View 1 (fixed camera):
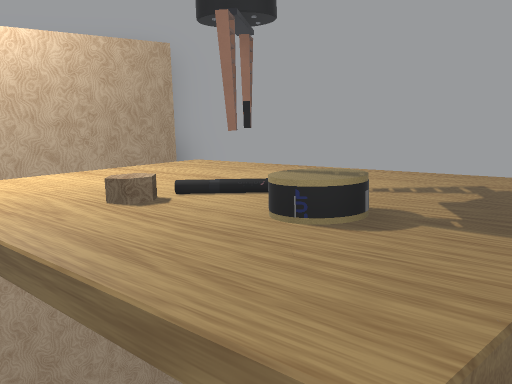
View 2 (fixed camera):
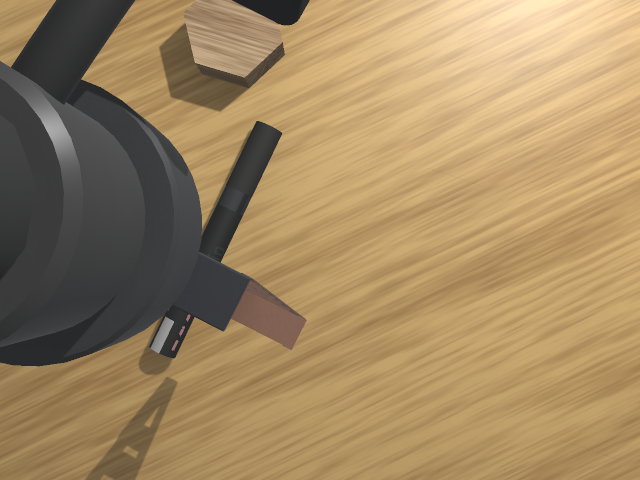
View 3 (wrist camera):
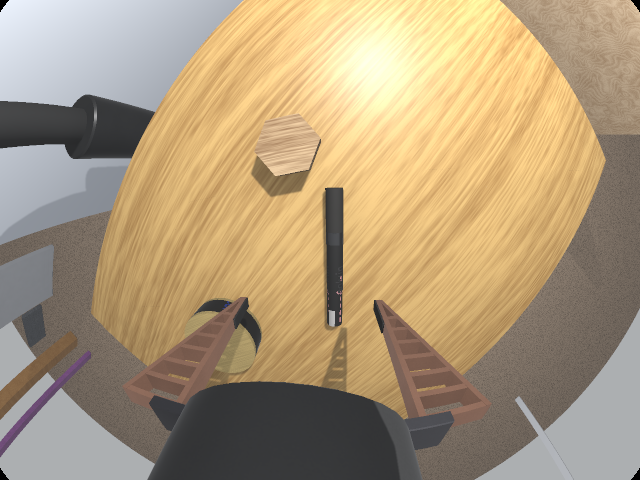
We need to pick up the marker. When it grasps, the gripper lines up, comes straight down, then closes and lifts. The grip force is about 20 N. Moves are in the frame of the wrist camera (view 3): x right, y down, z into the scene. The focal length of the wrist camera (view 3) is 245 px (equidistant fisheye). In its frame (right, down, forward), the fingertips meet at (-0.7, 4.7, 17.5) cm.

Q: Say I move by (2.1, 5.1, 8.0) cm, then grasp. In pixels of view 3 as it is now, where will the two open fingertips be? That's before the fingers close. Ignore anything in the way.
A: (289, 328) and (374, 329)

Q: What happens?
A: The fingers miss it, and close on air.
